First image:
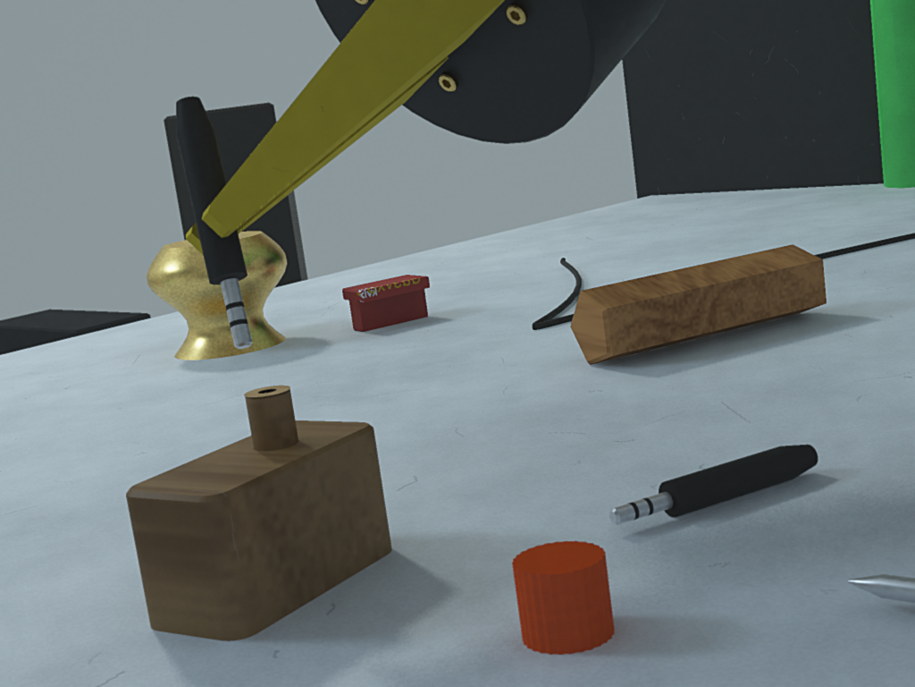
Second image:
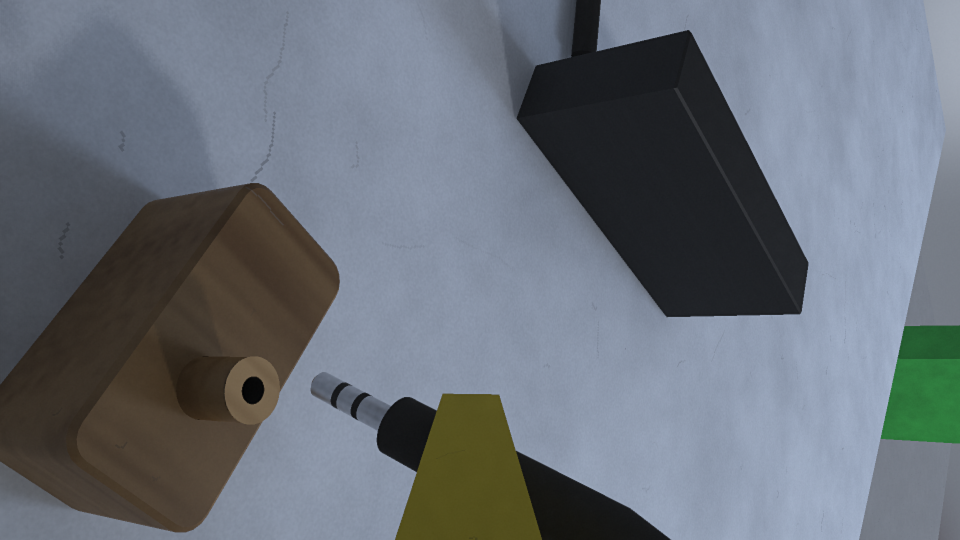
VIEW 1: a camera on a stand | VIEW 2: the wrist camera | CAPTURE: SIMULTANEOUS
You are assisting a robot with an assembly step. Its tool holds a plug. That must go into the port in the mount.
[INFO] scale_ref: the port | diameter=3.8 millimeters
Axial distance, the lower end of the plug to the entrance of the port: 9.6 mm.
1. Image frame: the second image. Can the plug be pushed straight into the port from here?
No. Tilt the plug's back end 20 degrees up in the image and 7 degrees closer to the camera, pivoting on its tip. Move the plug 1.3 mm down in the image and 2.8 mm closer to the camera. Then push it straight in.
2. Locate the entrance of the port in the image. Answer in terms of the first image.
(267, 391)
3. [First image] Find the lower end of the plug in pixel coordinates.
(244, 347)
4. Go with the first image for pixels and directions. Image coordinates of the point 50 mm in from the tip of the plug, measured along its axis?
(189, 108)
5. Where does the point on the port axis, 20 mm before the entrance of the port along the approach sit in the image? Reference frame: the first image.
(250, 291)
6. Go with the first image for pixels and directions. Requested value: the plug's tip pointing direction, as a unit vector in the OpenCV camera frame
[0.24, 0.96, -0.17]
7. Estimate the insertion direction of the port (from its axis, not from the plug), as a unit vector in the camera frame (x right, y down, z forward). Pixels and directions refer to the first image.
[0.13, 0.97, 0.19]
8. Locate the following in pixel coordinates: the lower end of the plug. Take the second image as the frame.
(317, 382)
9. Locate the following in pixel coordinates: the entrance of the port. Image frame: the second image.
(252, 390)
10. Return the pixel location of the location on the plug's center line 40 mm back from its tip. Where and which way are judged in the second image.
(578, 521)
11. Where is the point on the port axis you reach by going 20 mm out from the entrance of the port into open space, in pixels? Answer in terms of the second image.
(358, 395)
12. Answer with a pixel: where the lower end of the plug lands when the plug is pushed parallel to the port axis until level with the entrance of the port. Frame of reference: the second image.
(270, 381)
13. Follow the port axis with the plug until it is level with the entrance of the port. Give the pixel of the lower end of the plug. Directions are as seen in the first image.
(252, 394)
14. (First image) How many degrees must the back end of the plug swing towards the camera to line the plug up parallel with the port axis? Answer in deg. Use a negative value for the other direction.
21
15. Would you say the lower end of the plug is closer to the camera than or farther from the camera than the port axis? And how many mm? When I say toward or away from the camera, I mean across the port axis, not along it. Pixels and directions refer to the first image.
closer, 0.8 mm
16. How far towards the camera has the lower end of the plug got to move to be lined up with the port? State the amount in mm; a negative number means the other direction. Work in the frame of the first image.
-0.8
